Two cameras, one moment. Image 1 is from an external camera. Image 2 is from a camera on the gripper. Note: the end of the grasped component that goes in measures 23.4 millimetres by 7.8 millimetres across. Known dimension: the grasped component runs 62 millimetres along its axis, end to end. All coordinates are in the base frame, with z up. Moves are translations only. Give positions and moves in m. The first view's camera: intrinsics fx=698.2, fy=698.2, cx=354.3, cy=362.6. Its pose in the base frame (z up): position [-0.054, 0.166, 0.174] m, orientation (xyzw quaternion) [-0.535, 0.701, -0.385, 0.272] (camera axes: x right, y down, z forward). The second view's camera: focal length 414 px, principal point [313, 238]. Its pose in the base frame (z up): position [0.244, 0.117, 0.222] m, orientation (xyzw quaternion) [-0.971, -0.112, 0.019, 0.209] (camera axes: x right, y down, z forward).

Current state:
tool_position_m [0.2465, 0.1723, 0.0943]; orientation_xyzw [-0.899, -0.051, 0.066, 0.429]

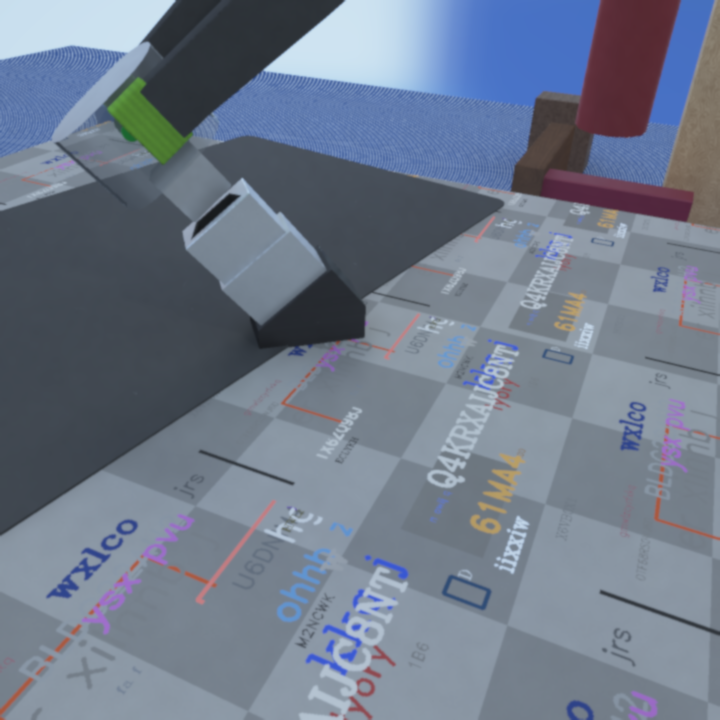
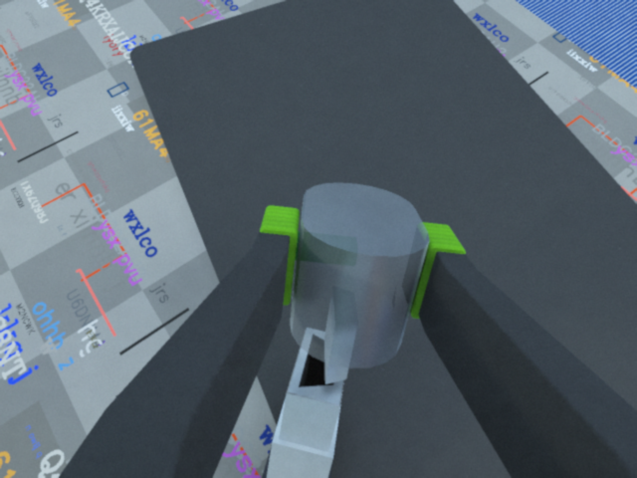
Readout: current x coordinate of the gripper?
0.2465 m
